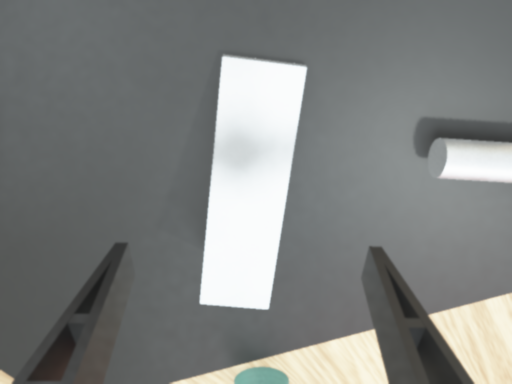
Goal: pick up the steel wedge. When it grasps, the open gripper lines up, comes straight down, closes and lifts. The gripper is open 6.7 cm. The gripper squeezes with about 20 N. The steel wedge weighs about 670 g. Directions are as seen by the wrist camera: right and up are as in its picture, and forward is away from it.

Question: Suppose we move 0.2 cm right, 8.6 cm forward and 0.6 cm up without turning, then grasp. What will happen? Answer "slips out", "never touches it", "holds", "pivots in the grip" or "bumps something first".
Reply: holds

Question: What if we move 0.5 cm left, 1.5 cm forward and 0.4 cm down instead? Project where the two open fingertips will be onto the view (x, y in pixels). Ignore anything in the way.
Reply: [131, 263] and [337, 266]

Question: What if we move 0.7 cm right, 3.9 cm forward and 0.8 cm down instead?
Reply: [182, 264] and [356, 266]

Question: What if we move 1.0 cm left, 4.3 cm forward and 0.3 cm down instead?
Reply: [139, 247] and [309, 250]

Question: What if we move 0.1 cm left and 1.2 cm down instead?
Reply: [127, 299] and [360, 302]

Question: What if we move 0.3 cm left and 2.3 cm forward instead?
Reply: [144, 248] and [339, 251]

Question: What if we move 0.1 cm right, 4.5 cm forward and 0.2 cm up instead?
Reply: [168, 234] and [336, 236]

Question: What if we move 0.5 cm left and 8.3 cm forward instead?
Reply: [172, 231] and [308, 233]
